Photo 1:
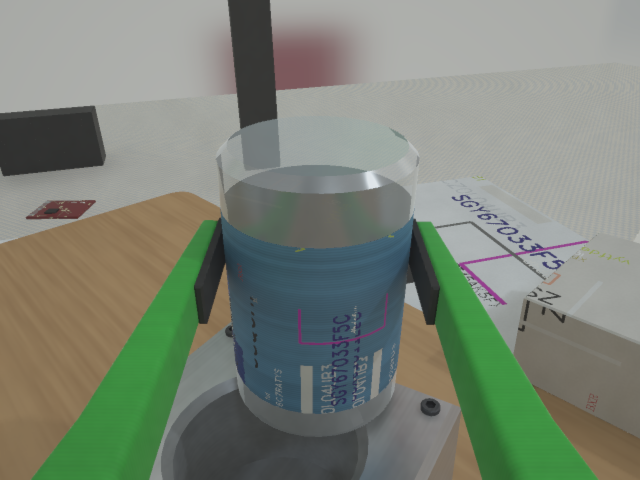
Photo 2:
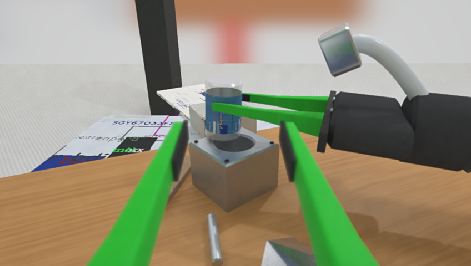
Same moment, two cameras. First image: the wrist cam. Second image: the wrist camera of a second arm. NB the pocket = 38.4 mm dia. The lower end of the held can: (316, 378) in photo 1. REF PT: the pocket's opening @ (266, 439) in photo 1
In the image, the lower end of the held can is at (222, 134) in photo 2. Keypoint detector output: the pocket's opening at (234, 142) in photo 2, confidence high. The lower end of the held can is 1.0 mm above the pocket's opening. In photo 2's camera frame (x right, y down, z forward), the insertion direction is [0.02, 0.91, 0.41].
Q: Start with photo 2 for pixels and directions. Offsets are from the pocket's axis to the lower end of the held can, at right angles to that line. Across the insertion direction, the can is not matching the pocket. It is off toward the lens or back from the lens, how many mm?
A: Back from the lens, 16 mm.

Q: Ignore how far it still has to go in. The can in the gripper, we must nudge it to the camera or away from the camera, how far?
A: To the camera, 16 mm.

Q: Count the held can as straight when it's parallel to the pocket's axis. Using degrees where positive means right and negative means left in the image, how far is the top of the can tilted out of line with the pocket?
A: 3°

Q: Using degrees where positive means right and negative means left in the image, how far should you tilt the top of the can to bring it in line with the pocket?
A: -3°

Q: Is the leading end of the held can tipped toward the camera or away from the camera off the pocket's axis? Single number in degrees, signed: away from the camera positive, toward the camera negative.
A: -1
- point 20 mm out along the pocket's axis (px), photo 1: (258, 364)
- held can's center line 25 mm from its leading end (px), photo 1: (317, 291)
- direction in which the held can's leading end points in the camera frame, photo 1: [-0.01, 0.87, 0.49]
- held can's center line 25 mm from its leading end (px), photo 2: (223, 112)
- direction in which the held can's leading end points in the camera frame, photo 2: [-0.04, 0.92, 0.39]
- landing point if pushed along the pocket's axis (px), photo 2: (222, 135)
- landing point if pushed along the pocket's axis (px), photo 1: (316, 381)

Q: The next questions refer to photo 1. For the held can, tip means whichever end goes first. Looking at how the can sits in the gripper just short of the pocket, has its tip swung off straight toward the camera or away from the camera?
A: Its tip has swung 3° away from the camera.

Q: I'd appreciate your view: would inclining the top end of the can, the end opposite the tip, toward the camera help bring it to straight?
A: No
